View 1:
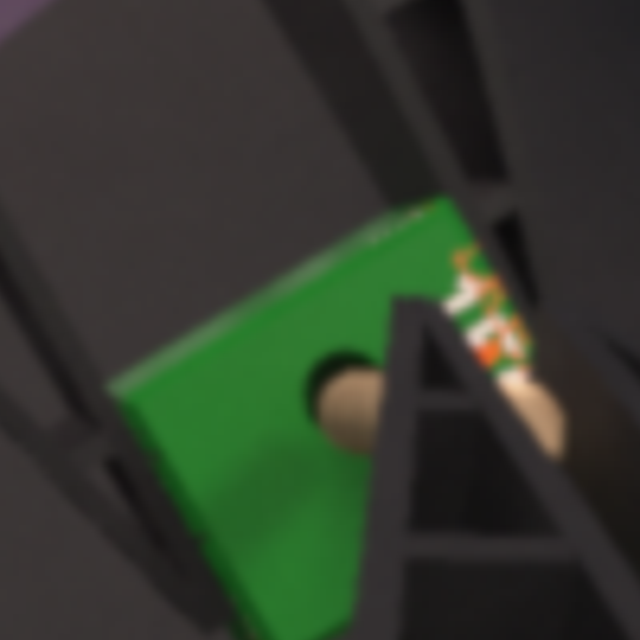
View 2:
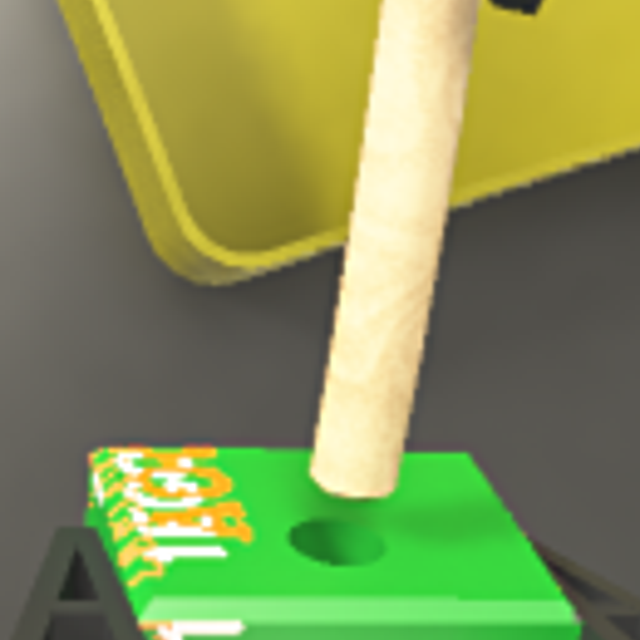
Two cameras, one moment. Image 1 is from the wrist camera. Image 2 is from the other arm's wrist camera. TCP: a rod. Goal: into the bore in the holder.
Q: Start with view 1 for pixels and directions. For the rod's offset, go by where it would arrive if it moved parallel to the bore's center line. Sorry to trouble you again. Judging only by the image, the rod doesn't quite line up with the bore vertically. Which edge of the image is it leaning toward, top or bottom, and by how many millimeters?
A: Bottom, 2 mm
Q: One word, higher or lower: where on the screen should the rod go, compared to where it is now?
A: higher
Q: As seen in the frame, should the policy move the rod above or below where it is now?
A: Above
